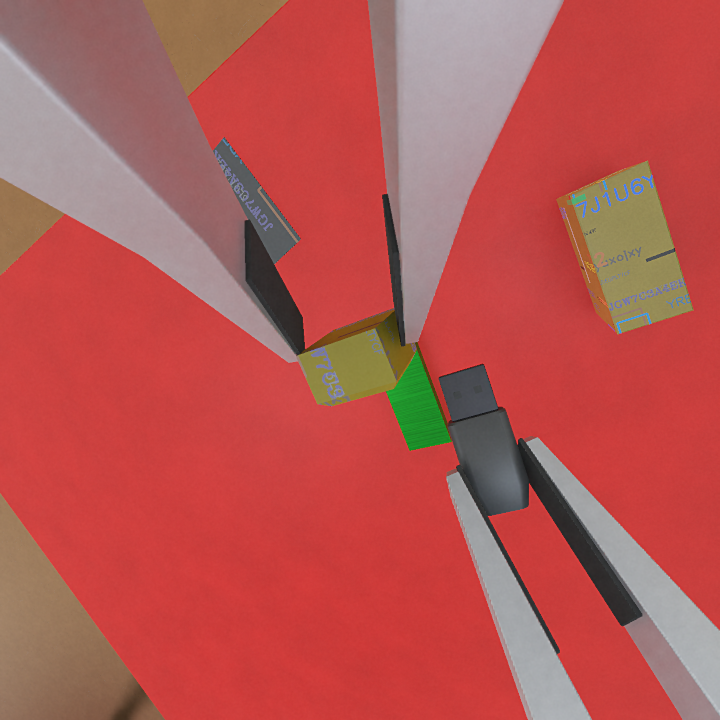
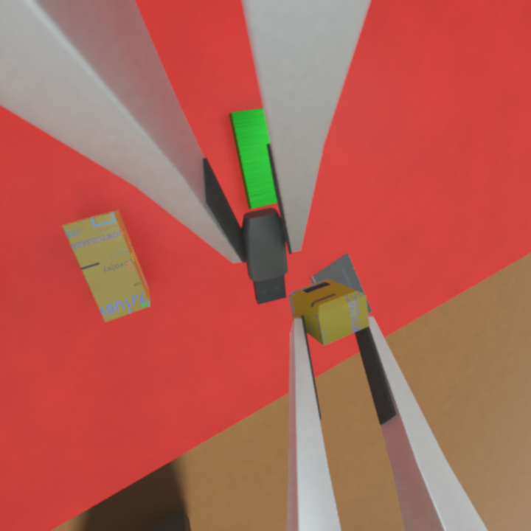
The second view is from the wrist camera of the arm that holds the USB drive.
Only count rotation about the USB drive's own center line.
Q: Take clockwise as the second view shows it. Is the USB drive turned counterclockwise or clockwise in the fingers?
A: Counterclockwise
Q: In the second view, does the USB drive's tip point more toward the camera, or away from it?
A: Away
